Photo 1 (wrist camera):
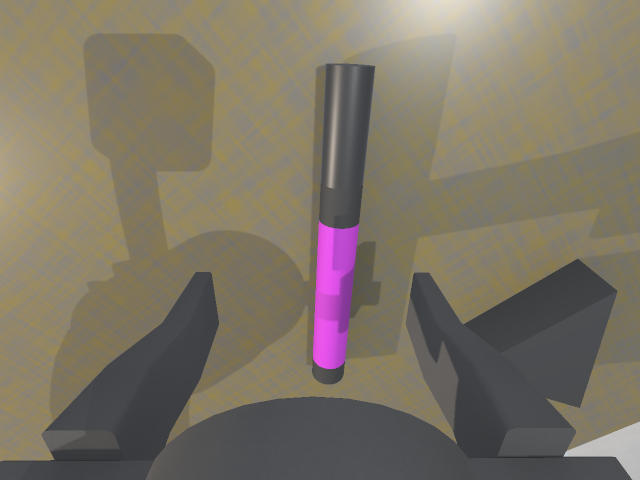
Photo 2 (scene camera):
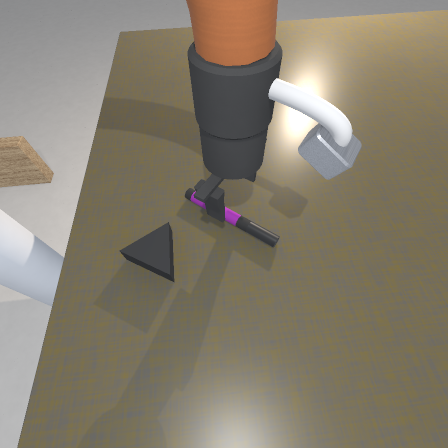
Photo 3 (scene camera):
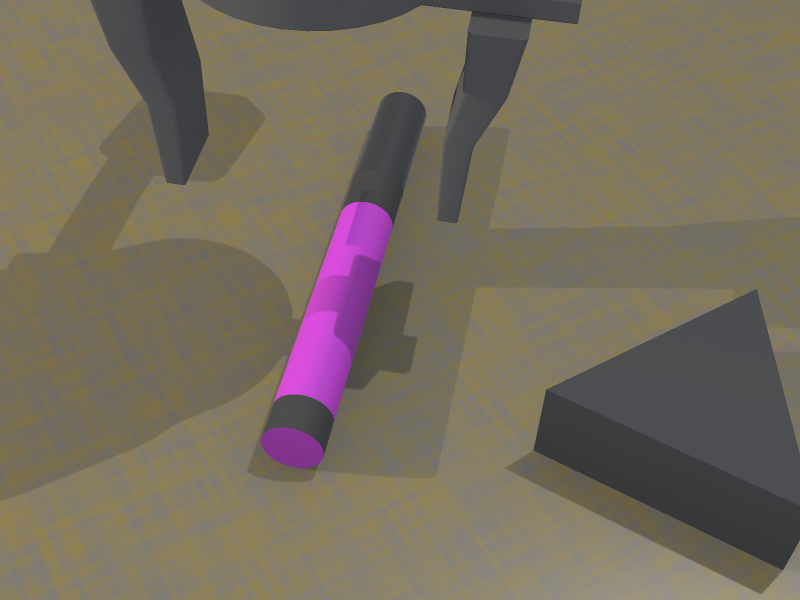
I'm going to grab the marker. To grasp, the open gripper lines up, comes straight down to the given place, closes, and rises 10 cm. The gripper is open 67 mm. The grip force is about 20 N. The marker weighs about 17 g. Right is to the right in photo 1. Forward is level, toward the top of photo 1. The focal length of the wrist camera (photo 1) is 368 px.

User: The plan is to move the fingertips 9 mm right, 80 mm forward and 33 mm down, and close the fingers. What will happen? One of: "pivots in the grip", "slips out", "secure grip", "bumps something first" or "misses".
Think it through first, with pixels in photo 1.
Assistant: Open fingertips: [235, 35] and [442, 38]
Their height above the table: 5 mm
Way in: clear.
The fingers overlap it by 11 mm from their tips.
Width at the pads: 15 mm
Once gripped, the pads press on it head-on.
Weight: about 17 g
Center of mass: [336, 250], 69 mm horizontally from the middle of where it's gripped
The pads can hold that.
Answer: secure grip

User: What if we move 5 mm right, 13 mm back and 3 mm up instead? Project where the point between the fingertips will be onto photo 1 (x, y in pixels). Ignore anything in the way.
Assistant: [326, 335]

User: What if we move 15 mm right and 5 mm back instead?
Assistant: [354, 310]
